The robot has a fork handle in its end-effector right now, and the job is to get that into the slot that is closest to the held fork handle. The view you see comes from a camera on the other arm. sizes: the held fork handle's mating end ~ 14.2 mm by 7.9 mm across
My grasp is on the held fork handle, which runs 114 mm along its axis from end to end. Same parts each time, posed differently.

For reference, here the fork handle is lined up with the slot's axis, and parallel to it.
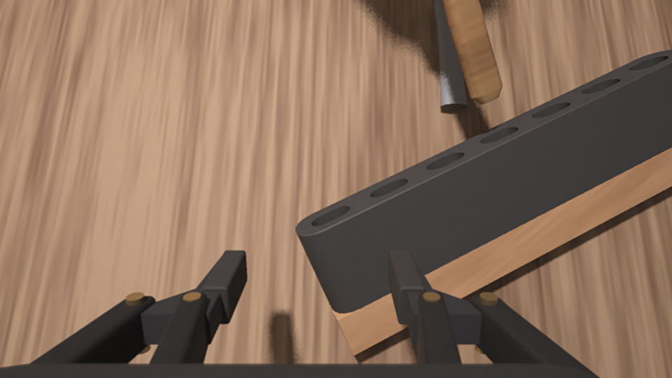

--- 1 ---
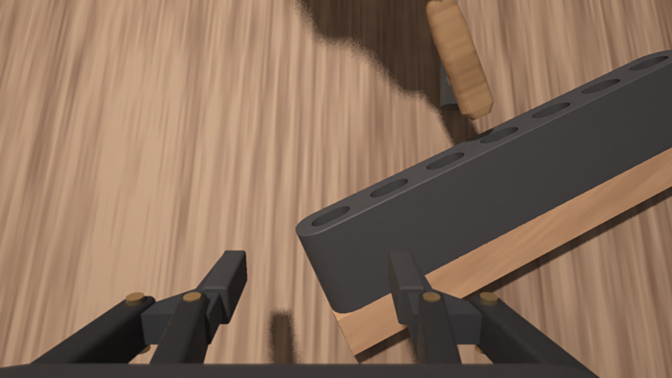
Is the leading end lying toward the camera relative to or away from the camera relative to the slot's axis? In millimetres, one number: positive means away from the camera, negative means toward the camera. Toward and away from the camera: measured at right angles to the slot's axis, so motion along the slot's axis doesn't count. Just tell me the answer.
-2.5
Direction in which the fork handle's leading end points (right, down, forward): [0.41, 0.88, 0.24]

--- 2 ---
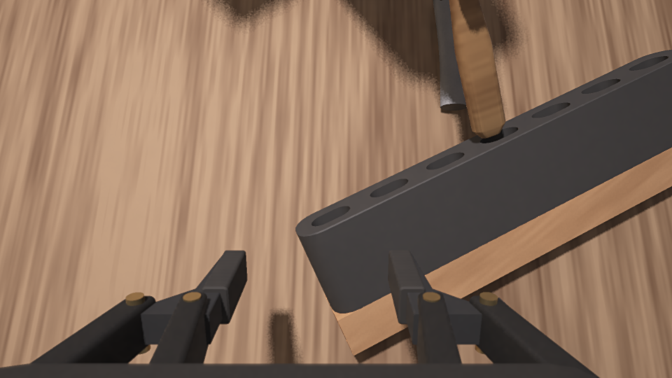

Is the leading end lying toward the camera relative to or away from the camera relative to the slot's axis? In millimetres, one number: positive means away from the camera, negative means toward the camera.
-1.9
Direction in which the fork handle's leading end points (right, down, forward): [0.33, 0.84, 0.43]
